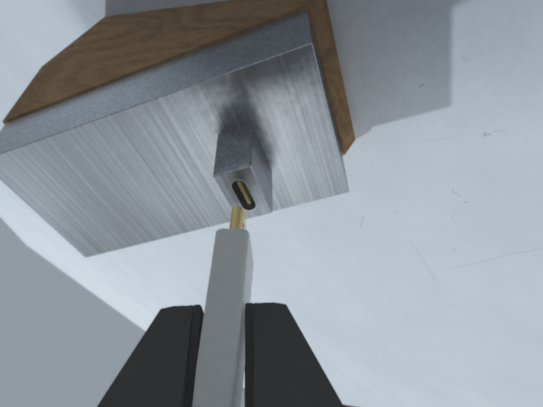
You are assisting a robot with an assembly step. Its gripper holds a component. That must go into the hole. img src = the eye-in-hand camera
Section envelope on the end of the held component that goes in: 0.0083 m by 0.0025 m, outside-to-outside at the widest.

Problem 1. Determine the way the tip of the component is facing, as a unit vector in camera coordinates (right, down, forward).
[0.07, -0.87, 0.49]
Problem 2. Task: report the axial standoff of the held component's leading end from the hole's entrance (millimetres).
6.2 mm
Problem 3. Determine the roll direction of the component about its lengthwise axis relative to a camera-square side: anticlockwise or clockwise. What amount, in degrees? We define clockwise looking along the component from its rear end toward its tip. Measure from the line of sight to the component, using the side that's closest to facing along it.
Anticlockwise, 9.2°
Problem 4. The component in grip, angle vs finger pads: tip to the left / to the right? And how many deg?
Right, 5.0°
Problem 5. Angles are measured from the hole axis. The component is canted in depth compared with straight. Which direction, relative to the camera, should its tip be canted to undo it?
Away from the camera
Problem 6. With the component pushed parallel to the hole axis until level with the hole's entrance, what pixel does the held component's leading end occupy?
(240, 196)
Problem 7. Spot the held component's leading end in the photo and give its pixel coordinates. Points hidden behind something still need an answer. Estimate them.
(239, 217)
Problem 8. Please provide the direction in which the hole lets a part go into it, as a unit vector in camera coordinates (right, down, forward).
[0.01, -0.77, 0.63]
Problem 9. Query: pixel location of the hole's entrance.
(244, 195)
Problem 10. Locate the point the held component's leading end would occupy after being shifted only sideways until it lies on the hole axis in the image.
(243, 216)
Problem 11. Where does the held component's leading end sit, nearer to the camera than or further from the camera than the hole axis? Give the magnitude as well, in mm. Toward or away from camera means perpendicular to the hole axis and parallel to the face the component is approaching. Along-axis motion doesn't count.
Further, 0.4 mm
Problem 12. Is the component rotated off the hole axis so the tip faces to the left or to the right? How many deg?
Right, 2.8°
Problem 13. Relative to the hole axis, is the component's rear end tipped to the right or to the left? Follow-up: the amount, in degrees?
Left, 2.8°
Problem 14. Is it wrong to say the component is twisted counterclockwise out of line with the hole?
Yes
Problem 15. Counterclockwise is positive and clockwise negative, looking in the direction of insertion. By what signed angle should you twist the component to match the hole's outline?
+17.0°
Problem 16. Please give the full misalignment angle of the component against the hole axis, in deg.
10.2°
